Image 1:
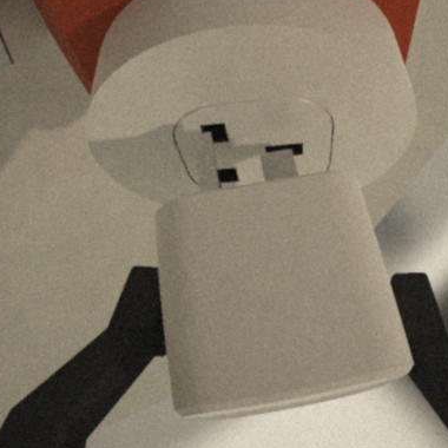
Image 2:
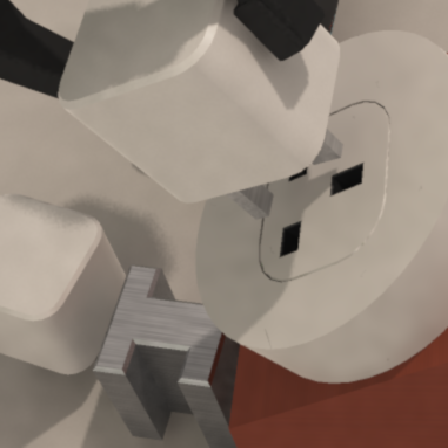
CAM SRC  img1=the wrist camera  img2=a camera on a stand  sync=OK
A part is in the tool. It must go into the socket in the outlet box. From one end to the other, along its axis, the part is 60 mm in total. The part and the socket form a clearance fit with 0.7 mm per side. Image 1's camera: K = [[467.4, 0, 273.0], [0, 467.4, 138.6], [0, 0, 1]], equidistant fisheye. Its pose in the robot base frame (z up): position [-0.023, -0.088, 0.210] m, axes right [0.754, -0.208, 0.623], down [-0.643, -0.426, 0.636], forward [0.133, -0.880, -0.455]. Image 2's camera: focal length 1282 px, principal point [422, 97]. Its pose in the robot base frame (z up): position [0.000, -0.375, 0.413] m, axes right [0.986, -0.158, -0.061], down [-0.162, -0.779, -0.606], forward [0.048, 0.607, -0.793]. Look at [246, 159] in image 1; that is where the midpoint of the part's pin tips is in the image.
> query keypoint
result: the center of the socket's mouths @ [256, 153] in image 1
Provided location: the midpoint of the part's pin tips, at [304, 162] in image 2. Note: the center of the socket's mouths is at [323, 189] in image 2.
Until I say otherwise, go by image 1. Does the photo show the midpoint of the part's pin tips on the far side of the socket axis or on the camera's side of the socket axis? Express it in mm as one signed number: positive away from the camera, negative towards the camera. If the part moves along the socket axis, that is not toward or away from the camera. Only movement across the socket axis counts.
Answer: -5.7

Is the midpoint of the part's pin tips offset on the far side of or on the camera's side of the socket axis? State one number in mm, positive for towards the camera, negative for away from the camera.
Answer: 5.7

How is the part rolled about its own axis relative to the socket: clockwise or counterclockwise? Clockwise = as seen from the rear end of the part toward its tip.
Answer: clockwise

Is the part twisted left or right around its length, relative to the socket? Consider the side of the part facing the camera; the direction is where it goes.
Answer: right

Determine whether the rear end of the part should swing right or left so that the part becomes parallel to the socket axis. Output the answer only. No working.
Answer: left

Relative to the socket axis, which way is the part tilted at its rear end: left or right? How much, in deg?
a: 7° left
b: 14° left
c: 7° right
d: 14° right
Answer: c

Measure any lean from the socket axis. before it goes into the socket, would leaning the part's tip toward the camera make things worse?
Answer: no

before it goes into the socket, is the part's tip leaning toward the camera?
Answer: no
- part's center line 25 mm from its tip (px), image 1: [264, 250]
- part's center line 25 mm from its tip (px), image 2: [243, 106]
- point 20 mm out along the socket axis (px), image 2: [267, 150]
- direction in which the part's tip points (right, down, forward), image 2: [0.52, 0.56, 0.64]
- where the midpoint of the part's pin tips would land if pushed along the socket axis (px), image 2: [318, 172]
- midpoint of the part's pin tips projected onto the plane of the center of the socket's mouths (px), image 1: [245, 142]
